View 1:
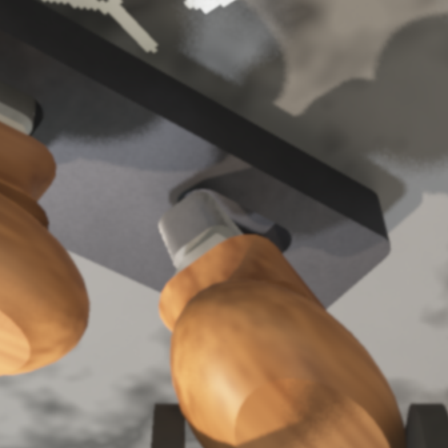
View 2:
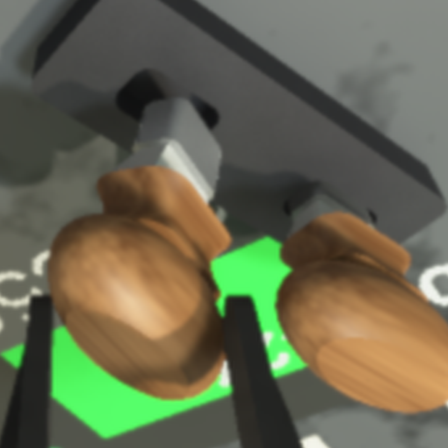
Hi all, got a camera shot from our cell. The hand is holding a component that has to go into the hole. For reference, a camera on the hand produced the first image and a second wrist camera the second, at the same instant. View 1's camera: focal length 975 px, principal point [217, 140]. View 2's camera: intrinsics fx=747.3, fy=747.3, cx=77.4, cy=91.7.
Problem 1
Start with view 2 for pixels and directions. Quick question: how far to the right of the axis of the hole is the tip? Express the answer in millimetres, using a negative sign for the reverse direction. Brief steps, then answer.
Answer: Tip at [184, 129], hole at [167, 109]
Gap along the axis ≈ 3.6 mm
Pushed straight in, it lands at [182, 118]
Its miss has a component of 14.3 px right
Scale that way ≈ 4.82 px/mm
Offset = 14.3 / 4.82 = 3.0 mm
So: 3.0
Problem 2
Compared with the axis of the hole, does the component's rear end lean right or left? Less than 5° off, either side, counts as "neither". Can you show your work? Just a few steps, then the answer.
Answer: Tip at [184, 129]
50 mm back along its center line: [128, 357]
If it were straight, that would be at [208, 333]
The difference has a component of 83.6 px left
At about 6.4 px/mm, that's 83.6 / 6.4 = 13.1 mm
Its rear end leans asin(13.1 / 50) = 15° that way, so its tip points right
So: Left
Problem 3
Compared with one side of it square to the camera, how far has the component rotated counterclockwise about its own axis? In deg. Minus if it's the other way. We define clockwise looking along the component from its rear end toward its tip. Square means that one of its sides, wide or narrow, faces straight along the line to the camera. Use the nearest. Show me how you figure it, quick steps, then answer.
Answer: Across its tip, its midline runs from [164, 133] to [205, 125]
Square to the camera, that would run from [161, 123] to [207, 134]
So it's rolled about 36° counterclockwise
So: 36
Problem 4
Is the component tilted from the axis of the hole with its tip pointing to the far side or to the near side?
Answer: Near side
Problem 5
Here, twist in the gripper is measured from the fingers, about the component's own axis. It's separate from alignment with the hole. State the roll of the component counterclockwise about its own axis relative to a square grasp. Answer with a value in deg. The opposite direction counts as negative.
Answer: 33
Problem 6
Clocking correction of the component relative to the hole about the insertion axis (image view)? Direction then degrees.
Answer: CCW 23 deg
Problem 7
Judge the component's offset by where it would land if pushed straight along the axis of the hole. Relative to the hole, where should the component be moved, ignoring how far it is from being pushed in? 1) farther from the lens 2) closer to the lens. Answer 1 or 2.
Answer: 2
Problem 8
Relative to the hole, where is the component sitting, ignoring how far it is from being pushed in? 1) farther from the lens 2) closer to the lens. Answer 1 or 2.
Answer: 1
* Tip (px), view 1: [208, 238]
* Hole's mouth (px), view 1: [227, 233]
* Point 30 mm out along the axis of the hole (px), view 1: [237, 378]
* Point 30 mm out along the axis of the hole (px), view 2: [177, 211]
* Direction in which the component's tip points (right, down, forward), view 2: [0.27, -0.71, 0.65]
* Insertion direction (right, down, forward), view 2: [0.04, -0.58, 0.81]
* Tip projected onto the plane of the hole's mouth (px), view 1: [207, 223]
